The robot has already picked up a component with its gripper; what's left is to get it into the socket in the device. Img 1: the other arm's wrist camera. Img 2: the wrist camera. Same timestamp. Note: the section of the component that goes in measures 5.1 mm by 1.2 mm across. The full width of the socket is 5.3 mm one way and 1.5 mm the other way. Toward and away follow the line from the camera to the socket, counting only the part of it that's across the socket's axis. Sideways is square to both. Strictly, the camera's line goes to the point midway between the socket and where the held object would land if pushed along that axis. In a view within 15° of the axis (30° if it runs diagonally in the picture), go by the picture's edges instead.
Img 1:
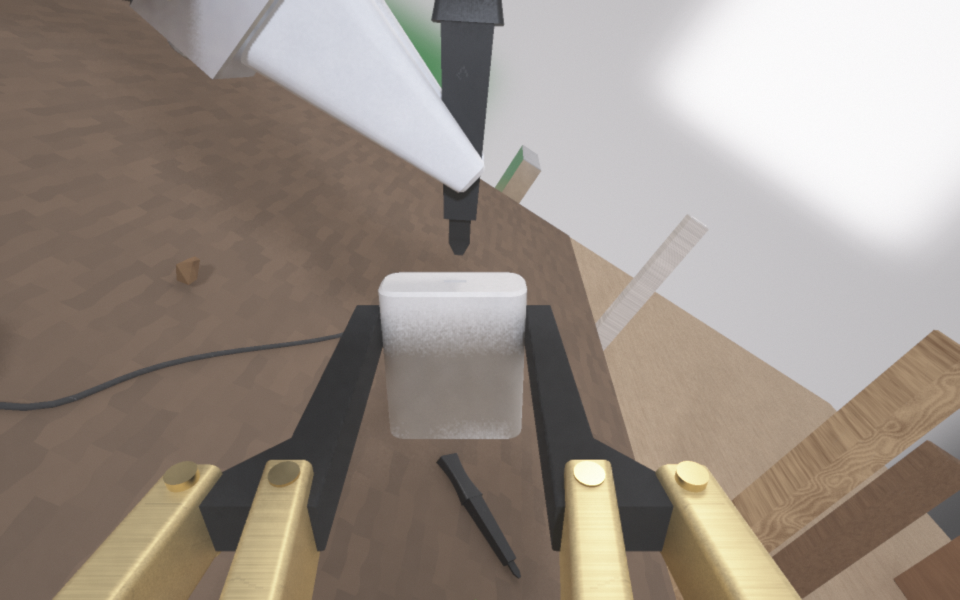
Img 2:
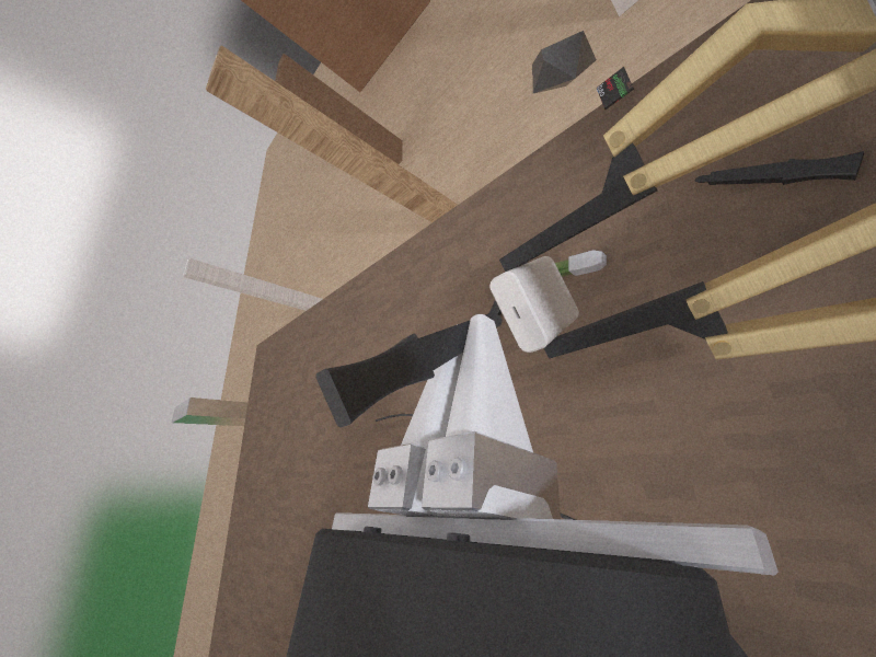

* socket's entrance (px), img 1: (455, 281)
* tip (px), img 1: (458, 254)
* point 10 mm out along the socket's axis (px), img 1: (454, 240)
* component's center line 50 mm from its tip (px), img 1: (468, 20)
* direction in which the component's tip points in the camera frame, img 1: [-0.05, 0.92, 0.39]
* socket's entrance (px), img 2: (516, 312)
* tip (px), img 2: (500, 318)
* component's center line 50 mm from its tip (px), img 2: (417, 358)
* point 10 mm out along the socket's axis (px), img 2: (504, 319)
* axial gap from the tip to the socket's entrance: 5 mm
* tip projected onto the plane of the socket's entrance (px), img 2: (506, 314)
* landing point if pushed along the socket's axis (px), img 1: (459, 274)
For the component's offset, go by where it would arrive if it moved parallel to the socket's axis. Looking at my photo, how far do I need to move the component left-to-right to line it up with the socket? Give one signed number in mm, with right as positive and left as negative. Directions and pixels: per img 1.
-1 mm
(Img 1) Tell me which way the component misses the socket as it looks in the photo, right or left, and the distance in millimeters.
Right, 1 millimeter
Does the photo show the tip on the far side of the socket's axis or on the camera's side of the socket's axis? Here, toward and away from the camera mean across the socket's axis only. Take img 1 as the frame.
far side
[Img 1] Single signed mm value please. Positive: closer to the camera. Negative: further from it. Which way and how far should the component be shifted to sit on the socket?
4
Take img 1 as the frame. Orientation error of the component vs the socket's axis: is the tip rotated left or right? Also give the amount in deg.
left, 3°
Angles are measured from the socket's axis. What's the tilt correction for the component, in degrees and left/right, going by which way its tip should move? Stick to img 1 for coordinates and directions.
3° right
